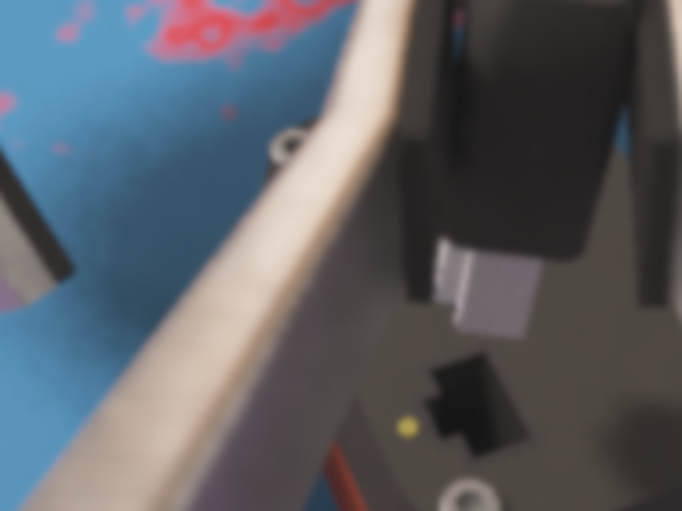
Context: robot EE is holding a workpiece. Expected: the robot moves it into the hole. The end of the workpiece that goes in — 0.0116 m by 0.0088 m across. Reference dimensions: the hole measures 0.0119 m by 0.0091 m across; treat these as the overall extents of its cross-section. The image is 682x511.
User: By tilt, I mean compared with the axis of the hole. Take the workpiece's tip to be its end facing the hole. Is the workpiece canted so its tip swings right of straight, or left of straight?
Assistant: Left
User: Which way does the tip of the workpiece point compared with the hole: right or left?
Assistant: Left
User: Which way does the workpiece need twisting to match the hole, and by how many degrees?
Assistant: Counterclockwise, 28°
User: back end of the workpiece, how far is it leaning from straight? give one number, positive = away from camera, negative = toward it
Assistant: +2°
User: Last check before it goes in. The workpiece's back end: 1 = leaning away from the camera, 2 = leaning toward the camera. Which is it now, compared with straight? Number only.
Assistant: 1
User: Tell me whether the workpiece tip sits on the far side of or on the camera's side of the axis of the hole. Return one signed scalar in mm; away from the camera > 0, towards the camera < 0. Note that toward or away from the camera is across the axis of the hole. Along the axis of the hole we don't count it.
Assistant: +0.1
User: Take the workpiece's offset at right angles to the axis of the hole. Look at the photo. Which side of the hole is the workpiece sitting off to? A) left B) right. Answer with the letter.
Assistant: A
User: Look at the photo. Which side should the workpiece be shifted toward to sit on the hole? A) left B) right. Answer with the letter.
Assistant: B
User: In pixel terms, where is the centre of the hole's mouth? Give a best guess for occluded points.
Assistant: [479, 404]
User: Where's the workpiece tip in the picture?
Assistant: [491, 289]
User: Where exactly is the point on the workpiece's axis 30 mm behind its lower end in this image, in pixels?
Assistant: [538, 75]
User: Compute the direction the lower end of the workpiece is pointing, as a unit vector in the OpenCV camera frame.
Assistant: [-0.14, 0.73, 0.67]
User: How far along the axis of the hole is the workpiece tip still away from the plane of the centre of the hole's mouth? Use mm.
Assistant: 20.6 mm
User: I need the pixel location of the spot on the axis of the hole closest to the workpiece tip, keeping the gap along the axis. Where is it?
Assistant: [499, 291]
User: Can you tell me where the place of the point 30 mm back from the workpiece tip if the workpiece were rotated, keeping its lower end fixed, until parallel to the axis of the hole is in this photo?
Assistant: [526, 83]
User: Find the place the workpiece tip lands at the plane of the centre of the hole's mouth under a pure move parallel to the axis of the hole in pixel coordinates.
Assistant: [472, 402]
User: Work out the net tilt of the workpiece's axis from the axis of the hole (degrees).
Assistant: 3°
